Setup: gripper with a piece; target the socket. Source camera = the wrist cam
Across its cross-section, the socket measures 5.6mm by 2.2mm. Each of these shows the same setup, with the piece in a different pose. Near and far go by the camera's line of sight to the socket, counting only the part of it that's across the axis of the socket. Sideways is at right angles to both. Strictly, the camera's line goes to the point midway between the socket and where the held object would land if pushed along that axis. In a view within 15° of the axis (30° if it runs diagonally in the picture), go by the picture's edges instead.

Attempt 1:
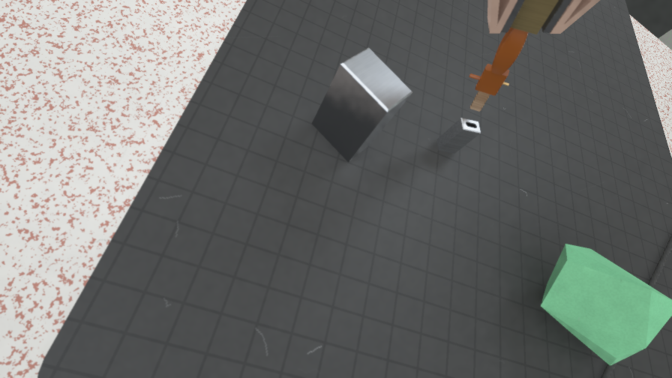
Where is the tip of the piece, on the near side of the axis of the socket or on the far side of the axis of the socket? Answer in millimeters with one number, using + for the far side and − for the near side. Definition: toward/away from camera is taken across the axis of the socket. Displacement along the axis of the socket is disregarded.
+5.0
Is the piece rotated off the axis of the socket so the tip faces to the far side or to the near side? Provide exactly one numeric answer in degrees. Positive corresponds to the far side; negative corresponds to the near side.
+18
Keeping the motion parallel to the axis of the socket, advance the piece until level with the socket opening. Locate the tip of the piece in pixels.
(469, 113)

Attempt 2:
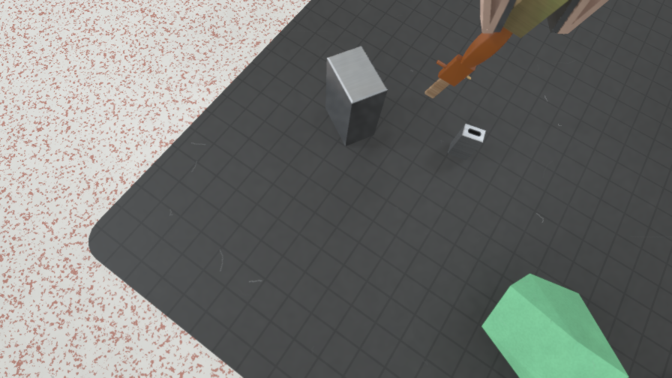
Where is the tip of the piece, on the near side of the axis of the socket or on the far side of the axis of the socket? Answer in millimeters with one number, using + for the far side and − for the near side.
+3.7
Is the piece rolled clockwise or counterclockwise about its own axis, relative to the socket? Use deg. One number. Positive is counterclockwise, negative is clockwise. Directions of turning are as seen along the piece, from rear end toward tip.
0
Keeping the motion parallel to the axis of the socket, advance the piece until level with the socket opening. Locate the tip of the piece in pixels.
(427, 97)

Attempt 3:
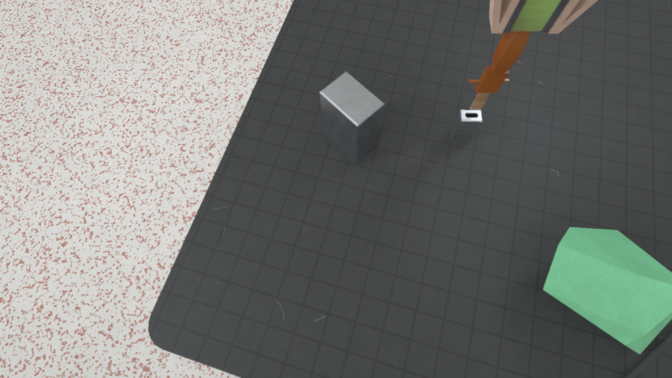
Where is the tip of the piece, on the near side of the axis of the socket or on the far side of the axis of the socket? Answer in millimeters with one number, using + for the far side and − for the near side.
0.0
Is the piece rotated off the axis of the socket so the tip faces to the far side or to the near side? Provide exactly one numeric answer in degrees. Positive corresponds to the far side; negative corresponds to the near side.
0
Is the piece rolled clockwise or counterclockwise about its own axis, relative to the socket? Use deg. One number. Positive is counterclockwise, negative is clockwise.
0
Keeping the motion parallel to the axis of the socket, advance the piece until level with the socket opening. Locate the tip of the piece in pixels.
(471, 115)

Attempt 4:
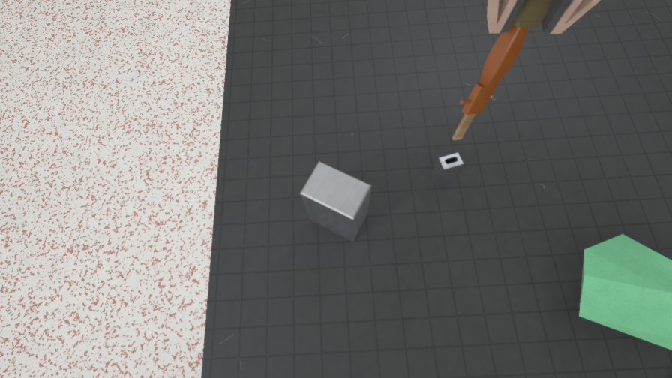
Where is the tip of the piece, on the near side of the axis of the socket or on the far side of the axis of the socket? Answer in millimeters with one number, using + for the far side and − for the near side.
+2.3
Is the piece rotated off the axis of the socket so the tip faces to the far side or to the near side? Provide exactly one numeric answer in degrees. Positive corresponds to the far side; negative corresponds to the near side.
-26
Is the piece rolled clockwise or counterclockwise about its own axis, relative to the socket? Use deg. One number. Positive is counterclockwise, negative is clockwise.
+7
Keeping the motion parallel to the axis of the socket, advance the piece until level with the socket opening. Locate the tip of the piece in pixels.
(448, 153)

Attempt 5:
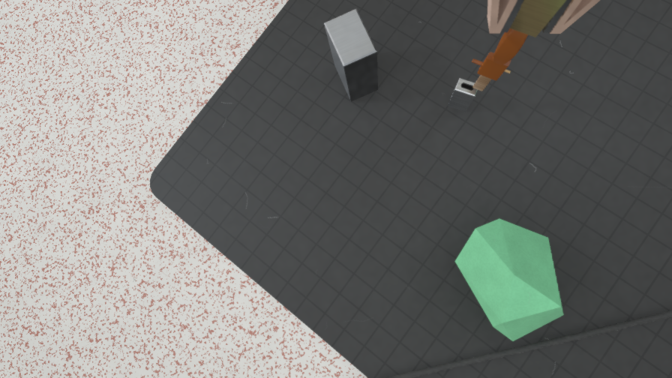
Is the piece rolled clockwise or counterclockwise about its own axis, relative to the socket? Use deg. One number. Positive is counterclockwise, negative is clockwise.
-2
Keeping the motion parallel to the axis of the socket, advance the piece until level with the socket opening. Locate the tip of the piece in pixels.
(477, 89)
